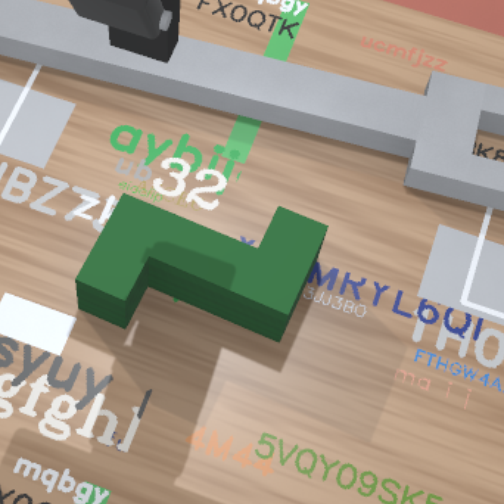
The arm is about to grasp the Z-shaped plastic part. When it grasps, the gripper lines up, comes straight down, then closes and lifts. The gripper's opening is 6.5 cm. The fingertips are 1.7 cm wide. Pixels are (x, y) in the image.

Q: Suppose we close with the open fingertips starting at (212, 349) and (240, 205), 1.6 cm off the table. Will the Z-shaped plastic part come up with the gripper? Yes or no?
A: Yes
